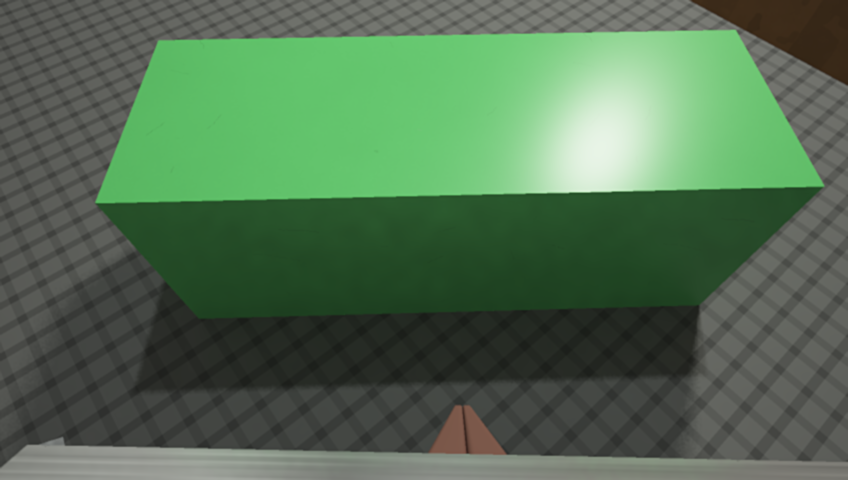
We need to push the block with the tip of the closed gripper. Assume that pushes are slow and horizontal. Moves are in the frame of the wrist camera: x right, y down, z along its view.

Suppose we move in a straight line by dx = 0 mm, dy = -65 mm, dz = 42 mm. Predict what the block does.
It slides along with almost no turn.
